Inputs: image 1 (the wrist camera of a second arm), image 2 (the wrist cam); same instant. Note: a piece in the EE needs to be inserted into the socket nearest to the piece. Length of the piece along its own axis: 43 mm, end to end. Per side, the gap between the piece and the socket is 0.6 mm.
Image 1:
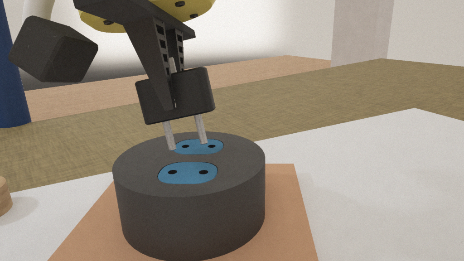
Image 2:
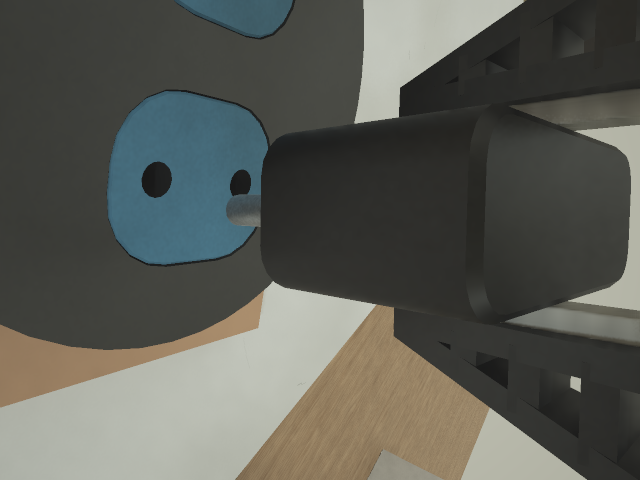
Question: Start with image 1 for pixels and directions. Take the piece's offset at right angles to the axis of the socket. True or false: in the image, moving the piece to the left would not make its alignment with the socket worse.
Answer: True
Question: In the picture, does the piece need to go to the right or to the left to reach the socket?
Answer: It needs to go to the left.
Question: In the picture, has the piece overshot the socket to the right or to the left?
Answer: It has overshot to the right.
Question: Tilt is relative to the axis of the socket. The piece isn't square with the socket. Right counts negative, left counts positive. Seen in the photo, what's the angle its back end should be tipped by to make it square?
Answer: -9°
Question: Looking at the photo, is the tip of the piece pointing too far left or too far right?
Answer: It's pointing too far right.
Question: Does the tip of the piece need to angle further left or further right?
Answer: Further left
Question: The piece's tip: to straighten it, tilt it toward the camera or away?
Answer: Away, by 13°.
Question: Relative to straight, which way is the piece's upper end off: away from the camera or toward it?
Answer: Its upper end is off away from the camera.
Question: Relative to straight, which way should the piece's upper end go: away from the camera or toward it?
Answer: Its upper end should go toward the camera.
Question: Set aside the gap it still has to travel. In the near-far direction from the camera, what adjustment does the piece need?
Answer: Move it farther from the camera.
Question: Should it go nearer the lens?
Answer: No
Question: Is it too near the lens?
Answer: Yes
